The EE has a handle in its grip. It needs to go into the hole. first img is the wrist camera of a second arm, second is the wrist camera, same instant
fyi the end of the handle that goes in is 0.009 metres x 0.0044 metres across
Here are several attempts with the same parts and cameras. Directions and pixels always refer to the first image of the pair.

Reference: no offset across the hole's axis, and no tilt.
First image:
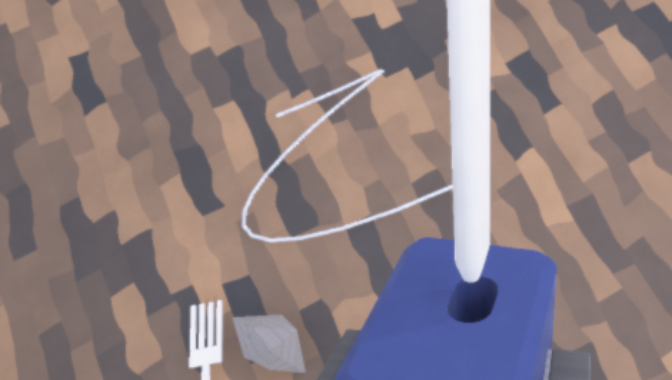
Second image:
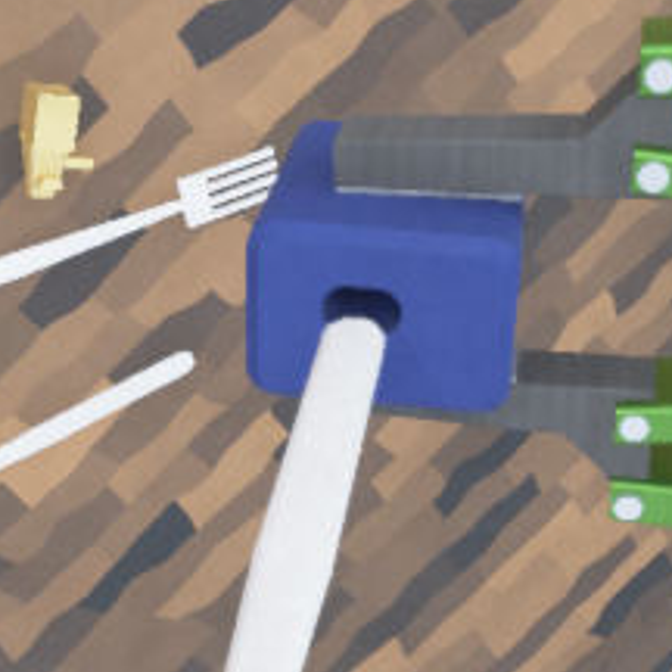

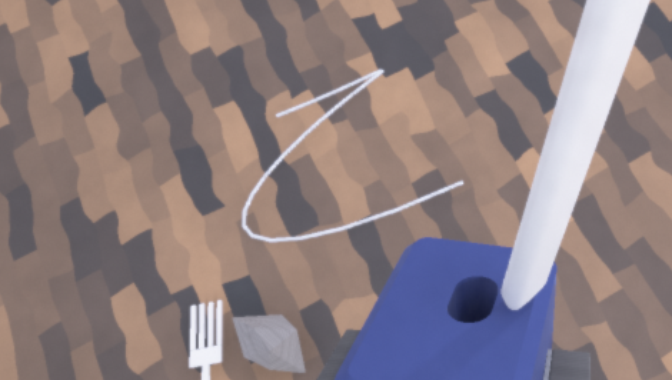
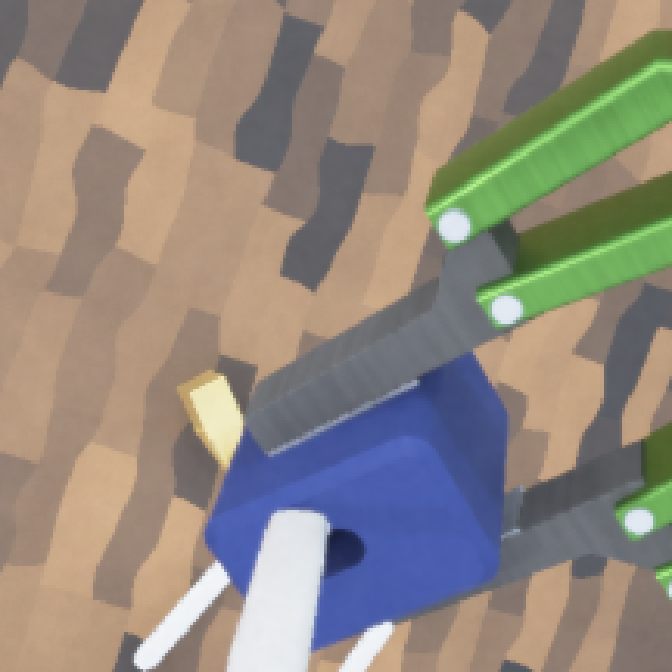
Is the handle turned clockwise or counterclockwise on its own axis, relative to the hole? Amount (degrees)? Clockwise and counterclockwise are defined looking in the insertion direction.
31.7° clockwise
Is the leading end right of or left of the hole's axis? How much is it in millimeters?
7.7 mm right
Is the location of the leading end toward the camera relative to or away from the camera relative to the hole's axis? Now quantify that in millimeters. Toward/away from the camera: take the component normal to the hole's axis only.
1.2 mm toward
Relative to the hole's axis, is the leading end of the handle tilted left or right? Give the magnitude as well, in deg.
9.2° left
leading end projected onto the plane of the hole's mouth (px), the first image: (519, 303)

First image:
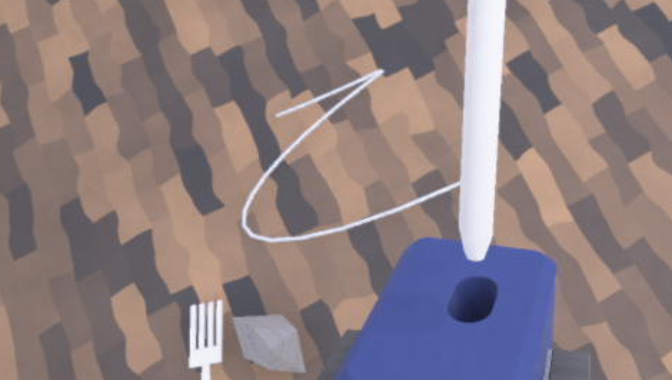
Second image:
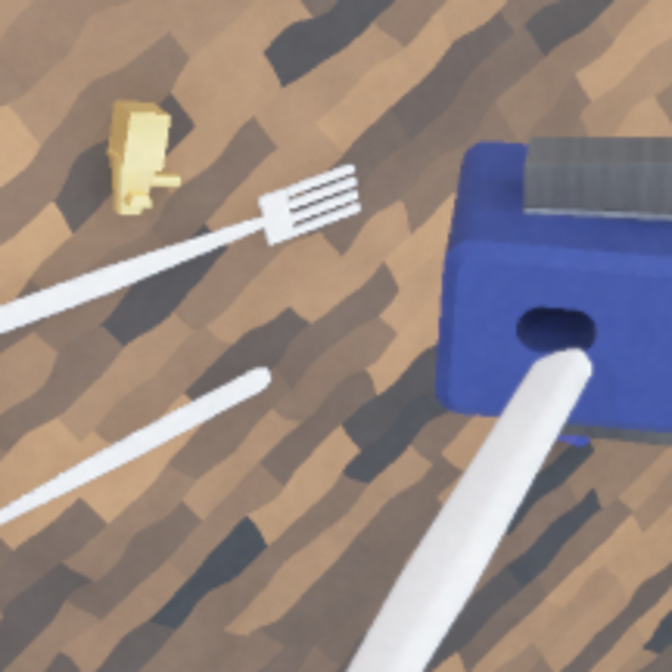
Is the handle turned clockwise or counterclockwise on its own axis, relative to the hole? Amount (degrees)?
23.5° counterclockwise
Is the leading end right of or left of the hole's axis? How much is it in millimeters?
0.2 mm right
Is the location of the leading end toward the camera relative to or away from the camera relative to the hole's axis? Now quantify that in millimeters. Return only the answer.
1.7 mm toward
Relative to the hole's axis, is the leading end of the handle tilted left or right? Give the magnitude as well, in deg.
3.3° left
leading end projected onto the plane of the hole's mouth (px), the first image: (474, 305)

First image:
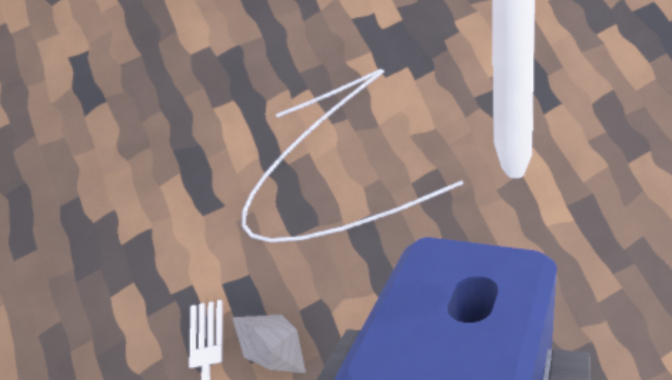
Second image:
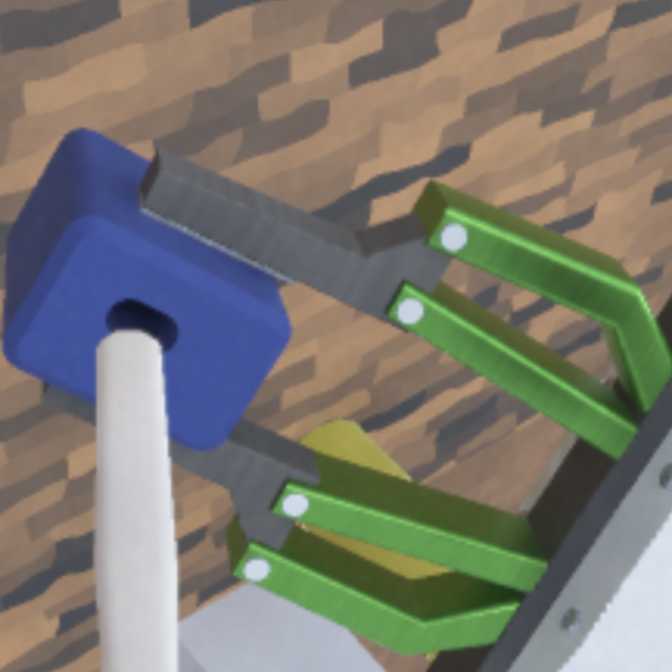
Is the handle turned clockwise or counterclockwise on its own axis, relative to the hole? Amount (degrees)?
30.7° counterclockwise
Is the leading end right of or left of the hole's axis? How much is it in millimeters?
6.3 mm right
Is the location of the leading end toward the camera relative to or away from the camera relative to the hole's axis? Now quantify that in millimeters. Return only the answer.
5.3 mm away
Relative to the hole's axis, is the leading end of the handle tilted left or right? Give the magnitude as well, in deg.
0.7° right
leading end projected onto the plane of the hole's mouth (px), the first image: (510, 278)

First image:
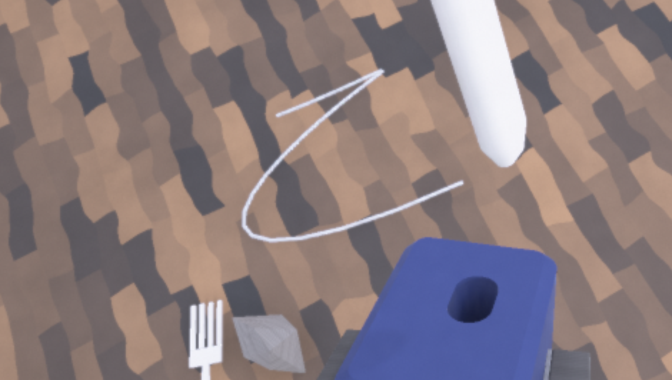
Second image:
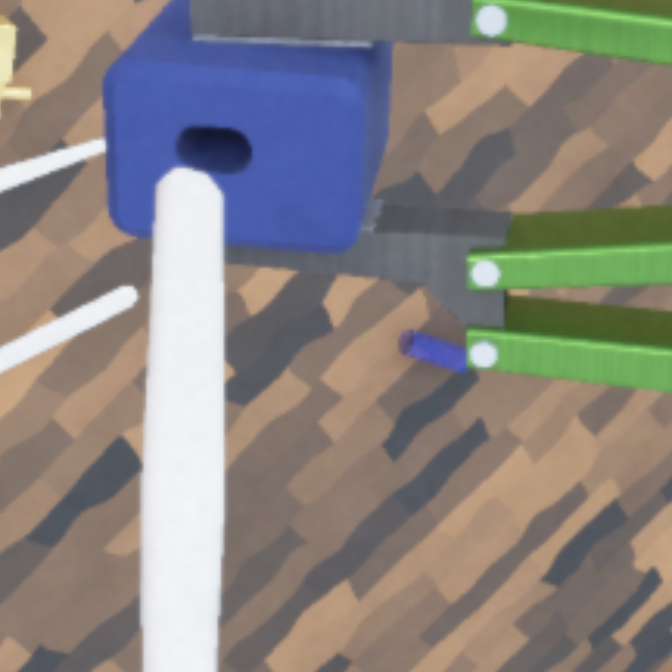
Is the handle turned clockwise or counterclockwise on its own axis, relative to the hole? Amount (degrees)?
17.7° clockwise
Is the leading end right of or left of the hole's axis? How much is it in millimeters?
5.7 mm right
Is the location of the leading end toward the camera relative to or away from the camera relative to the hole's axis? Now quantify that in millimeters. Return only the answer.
4.1 mm toward
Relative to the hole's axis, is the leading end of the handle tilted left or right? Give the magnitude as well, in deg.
14.5° right
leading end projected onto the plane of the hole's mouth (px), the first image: (507, 314)
